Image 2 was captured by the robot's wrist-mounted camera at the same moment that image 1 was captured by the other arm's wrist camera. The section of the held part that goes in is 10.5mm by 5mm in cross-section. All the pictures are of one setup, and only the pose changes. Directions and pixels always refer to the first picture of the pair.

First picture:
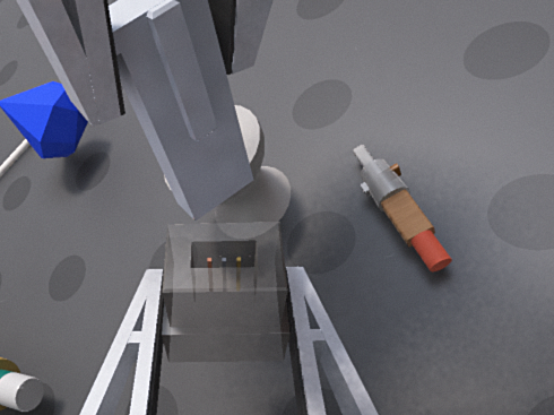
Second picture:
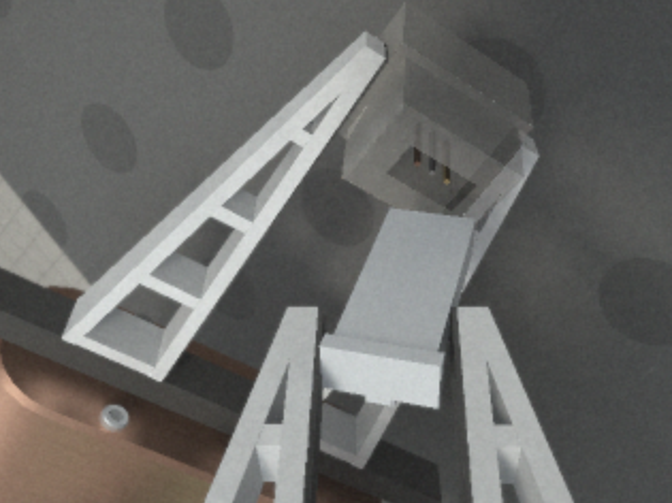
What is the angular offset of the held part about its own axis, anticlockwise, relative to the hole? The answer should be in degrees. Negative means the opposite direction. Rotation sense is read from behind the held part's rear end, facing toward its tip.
34.7
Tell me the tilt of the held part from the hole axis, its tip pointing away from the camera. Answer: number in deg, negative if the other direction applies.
-0.2
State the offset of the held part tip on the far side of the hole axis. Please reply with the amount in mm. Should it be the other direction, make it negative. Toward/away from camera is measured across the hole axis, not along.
1.5
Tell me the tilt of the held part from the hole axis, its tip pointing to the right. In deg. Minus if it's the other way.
13.0
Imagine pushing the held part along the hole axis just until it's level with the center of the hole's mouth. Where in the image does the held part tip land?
(217, 247)
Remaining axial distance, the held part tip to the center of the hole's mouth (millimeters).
12.7 mm

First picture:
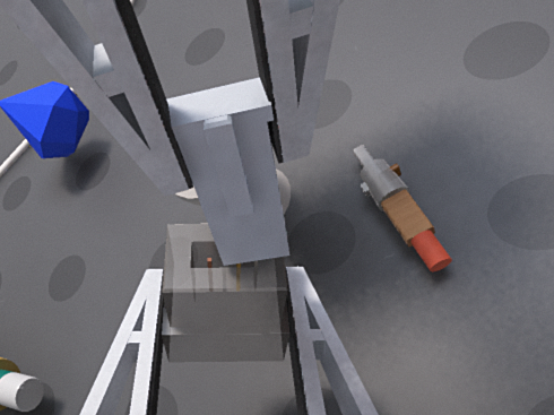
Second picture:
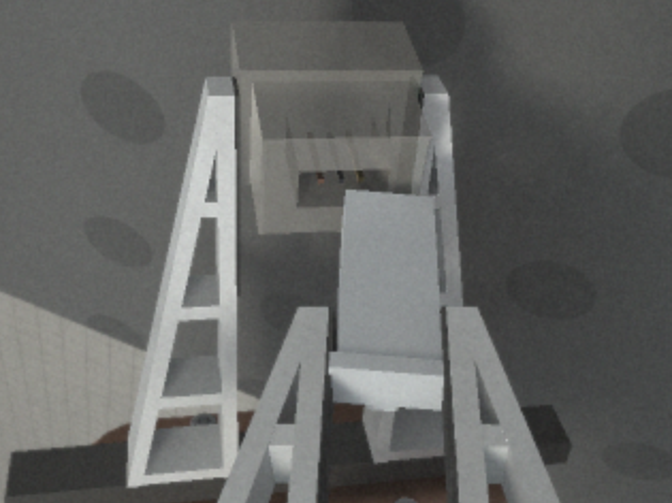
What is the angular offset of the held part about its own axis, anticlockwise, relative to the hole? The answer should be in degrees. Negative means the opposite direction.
0.8
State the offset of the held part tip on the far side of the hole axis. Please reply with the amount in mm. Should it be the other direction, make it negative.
-0.8
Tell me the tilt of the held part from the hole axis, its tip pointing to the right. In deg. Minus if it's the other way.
11.8
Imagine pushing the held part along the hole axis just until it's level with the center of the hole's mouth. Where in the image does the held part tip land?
(254, 258)
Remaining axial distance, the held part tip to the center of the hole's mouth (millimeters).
2.5 mm
